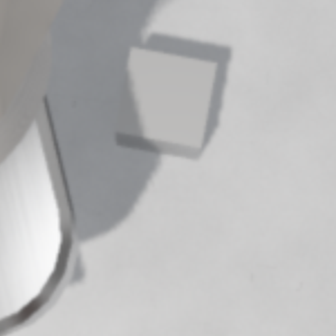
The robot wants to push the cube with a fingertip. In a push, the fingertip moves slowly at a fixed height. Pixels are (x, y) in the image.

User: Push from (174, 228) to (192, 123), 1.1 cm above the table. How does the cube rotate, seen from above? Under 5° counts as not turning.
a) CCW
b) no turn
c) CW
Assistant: a

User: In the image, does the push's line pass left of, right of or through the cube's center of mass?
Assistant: Right of it

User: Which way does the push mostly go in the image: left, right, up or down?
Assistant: up
